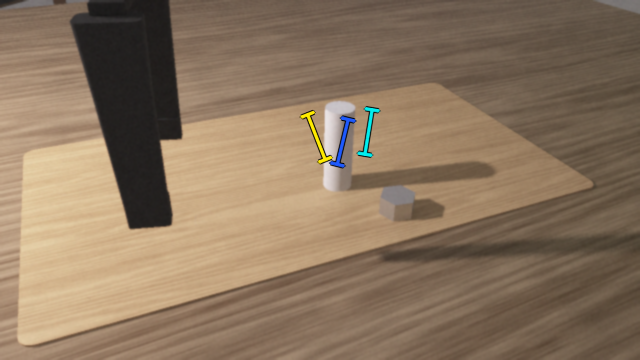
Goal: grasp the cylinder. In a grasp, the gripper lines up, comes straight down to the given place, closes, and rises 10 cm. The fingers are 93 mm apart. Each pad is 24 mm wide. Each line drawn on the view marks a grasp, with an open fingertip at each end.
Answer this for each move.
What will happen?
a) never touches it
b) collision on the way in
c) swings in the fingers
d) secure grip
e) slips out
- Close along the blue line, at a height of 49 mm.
d
